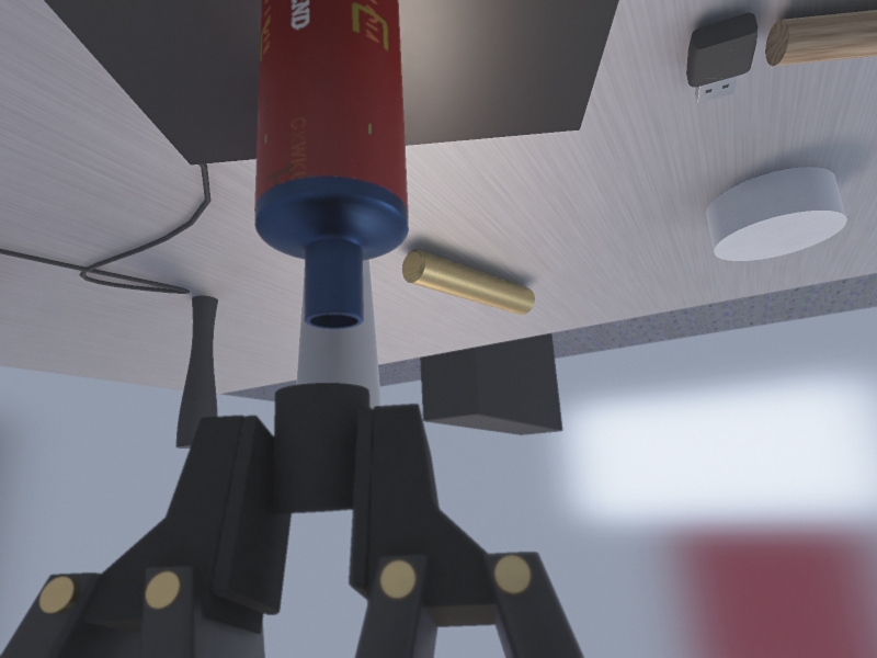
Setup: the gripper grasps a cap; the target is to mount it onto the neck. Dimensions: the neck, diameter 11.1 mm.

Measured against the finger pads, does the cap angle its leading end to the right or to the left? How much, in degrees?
0°

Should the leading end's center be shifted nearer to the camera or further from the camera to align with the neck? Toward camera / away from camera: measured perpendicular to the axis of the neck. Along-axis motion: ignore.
nearer
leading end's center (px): (323, 391)
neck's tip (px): (334, 321)
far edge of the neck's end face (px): (334, 329)
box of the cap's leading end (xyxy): [275, 382, 369, 398]
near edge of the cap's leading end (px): (322, 382)
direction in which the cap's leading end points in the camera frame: [-0.05, -0.97, 0.26]
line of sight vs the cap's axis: 80°
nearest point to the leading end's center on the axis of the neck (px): (334, 388)
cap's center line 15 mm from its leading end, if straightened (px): (323, 474)
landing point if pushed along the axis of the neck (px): (322, 324)
